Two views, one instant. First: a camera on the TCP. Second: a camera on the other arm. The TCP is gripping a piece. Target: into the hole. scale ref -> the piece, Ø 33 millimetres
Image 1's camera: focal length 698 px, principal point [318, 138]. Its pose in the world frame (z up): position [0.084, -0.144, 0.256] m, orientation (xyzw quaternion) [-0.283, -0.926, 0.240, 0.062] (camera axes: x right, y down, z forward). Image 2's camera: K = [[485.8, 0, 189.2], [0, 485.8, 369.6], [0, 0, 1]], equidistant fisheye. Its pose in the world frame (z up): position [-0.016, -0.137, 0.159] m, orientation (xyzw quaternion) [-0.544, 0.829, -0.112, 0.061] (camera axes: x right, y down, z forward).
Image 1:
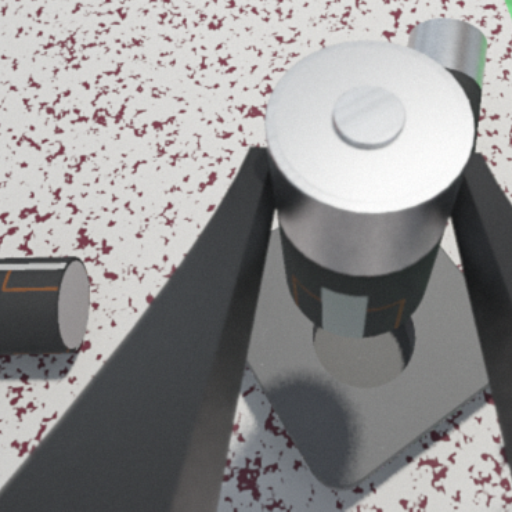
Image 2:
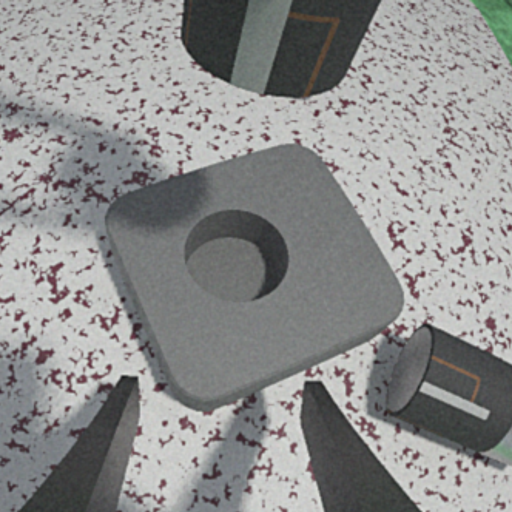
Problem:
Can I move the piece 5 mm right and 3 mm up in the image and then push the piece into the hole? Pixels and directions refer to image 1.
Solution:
No. Tilt the piece's back end 4° down in the image, pivoting on its tip. Then make that move, and guide it straight in.
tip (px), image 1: [356, 267]
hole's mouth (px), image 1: [363, 334]
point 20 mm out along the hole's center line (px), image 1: [366, 319]
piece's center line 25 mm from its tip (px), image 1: [360, 219]
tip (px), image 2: [266, 42]
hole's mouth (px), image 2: [237, 253]
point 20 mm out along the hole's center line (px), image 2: [244, 220]
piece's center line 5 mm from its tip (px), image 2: [271, 22]
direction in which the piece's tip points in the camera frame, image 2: [-0.09, 0.23, 0.97]
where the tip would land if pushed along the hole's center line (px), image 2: [229, 239]
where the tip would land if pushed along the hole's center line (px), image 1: [350, 344]
